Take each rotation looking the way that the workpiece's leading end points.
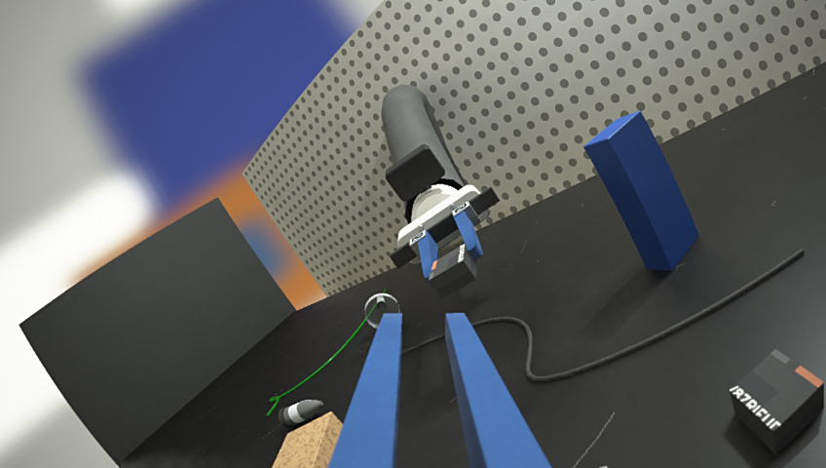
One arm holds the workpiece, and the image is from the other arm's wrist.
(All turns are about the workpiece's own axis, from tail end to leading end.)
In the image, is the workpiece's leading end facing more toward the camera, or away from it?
toward
